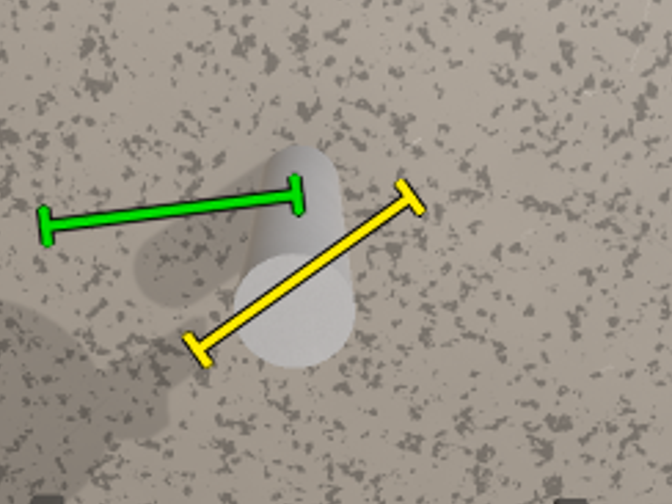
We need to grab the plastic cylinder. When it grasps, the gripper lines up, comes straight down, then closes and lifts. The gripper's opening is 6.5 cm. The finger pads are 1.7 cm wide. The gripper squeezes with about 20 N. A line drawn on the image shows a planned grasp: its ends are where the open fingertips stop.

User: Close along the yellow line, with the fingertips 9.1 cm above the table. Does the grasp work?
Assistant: Yes.
